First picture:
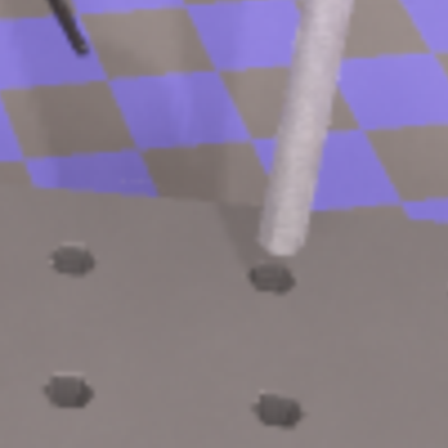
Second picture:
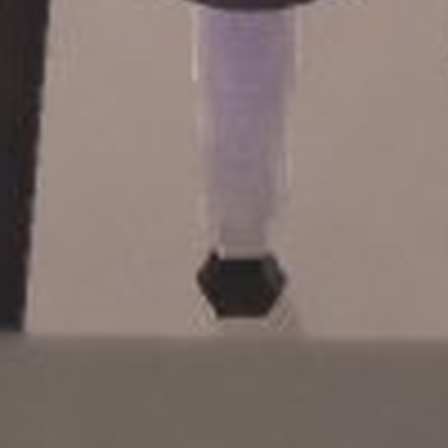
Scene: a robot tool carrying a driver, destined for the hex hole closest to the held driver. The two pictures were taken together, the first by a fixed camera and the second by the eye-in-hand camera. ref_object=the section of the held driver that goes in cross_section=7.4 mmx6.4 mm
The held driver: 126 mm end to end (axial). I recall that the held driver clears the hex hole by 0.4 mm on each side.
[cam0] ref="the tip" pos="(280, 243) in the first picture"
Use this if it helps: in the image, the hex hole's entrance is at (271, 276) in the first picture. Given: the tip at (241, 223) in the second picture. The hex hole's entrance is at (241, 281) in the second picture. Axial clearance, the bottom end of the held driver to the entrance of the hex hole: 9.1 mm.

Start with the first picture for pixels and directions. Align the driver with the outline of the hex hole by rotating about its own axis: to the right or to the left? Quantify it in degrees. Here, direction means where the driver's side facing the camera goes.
0°
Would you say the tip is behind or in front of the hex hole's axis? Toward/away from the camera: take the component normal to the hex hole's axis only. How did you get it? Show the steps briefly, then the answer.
The first picture: tip at (280, 243), hex hole at (271, 276)
The second picture: tip at (241, 223), hex hole at (241, 281)
Let g be the gap along the axis, d the offset away from the first picture's camera, and s the offset to the right in the first picture
s ≈ 0.4 mm
In the first picture it looks 5.4 mm out along the axis: 0.77 g + 0.64 d = 5.4
In the second picture it looks 4.9 mm out along the axis: 0.28 g - 0.95 d + 0.11 s = 4.9
Solving: g = 9.0 mm, d = -2.4 mm
Answer: In front
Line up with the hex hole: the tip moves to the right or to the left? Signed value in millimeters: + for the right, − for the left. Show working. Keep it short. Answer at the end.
Tip at (280, 243), hex hole at (271, 276)
Gap along the axis ≈ 9.1 mm
Pushed straight in, it lands at (272, 286)
Its miss has a component of 2.4 px to the right
Scale that way ≈ 6.23 px/mm
Offset = 2.4 / 6.23 = 0.4 mm
Answer: -0.4
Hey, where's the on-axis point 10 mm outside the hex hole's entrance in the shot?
(280, 229)
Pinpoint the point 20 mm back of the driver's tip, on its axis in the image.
(299, 146)
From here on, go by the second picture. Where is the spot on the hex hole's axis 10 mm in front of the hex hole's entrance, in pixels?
(242, 247)
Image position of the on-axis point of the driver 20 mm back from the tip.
(243, 144)
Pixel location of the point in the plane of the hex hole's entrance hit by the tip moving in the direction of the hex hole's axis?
(240, 254)
